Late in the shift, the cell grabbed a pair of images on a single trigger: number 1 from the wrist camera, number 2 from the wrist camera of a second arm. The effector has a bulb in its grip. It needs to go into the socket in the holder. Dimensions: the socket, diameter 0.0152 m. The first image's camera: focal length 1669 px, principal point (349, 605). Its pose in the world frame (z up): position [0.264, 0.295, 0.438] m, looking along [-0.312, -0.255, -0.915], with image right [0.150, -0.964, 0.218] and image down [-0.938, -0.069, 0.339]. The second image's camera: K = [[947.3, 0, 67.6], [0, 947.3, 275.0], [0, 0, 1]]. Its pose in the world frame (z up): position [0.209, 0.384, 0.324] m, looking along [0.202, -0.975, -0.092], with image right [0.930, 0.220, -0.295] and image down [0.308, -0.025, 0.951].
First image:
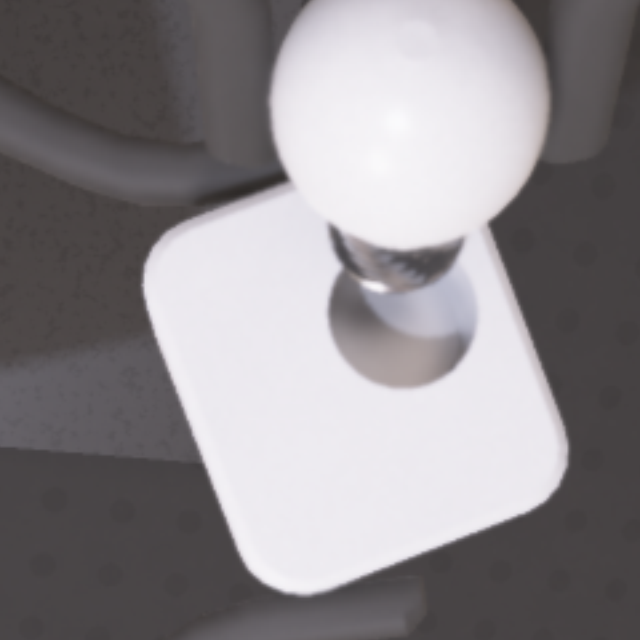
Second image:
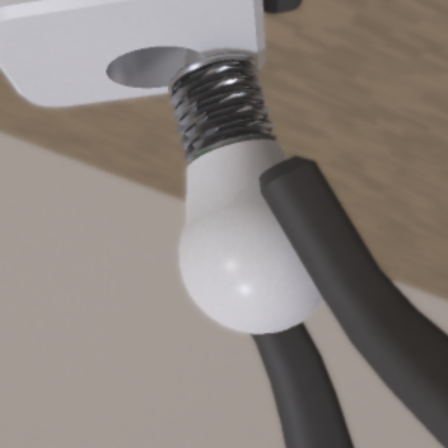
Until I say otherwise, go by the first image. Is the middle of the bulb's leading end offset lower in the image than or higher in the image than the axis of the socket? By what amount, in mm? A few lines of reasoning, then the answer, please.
Leading end at (395, 228), socket at (403, 313)
Gap along the axis ≈ 1.1 mm
Pushed straight in, it lands at (394, 230)
Its miss has a component of 82.4 px toward the top of the picture
Scale that way ≈ 10.16 px/mm
Offset = 82.4 / 10.16 = 8.1 mm
Answer: 8.1 mm higher
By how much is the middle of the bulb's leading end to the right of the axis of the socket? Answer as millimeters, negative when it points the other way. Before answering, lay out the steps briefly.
Leading end at (395, 228), socket at (403, 313)
Gap along the axis ≈ 1.1 mm
Pushed straight in, it lands at (394, 230)
Its miss has a component of 8.6 px to the left
Scale that way ≈ 10.04 px/mm
Offset = 8.6 / 10.04 = 0.9 mm
Answer: -0.9
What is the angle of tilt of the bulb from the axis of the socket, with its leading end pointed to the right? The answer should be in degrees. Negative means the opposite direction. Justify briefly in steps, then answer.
Leading end at (395, 228)
30 mm back along its center line: (410, 97)
If it were straight, that would be at (433, 150)
The difference has a component of 22.6 px to the left
At about 12.35 px/mm, that's 22.6 / 12.35 = 1.8 mm
Its back end leans asin(1.8 / 30) = 3° that way, so its leading end points to the right
Answer: 3
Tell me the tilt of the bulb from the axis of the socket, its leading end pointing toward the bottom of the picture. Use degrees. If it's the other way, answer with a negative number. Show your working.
Leading end at (395, 228)
30 mm back along its center line: (410, 97)
If it were straight, that would be at (433, 150)
The difference has a component of 54.1 px toward the top of the picture
At about 12.53 px/mm, that's 54.1 / 12.53 = 4.3 mm
Its back end leans asin(4.3 / 30) = 8° that way, so its leading end points toward the bottom of the picture
Answer: 8
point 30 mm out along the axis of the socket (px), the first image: (442, 255)
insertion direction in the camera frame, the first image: [-0.07, -0.02, 1.00]
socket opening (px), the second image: (156, 68)
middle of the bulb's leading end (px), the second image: (211, 73)
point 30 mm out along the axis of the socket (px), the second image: (170, 263)
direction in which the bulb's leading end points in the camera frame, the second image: [-0.20, -0.95, 0.24]
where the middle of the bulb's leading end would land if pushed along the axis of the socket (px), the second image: (210, 66)
